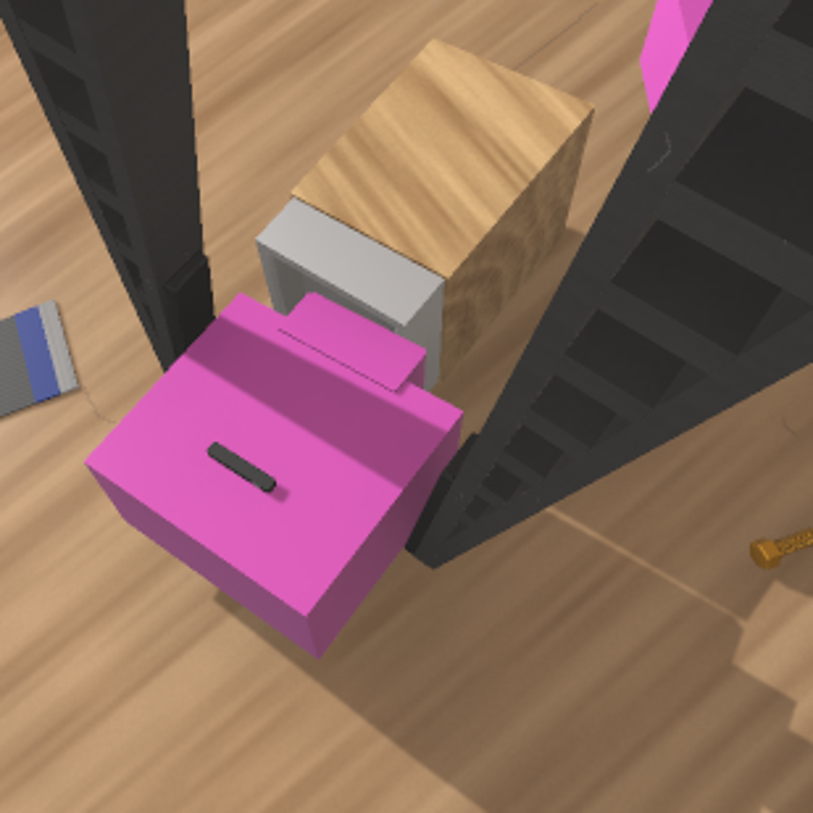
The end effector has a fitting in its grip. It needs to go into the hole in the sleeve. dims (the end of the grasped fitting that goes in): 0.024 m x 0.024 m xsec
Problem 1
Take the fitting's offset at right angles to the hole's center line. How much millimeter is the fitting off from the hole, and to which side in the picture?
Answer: 8.0 mm to the right
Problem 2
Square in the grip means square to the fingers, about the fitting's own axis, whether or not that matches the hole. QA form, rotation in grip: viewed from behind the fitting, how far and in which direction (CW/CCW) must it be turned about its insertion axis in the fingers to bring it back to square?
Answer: 9° CW
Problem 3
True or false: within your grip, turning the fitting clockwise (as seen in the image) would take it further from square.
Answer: False
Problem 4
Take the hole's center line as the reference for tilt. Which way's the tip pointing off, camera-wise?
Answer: Away from the camera.
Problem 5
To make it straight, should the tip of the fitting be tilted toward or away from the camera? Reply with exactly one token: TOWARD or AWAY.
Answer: TOWARD
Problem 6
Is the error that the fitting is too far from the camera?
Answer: No
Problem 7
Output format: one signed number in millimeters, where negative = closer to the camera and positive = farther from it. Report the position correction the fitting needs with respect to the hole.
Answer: 5.4
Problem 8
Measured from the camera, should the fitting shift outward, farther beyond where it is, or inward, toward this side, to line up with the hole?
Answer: Outward
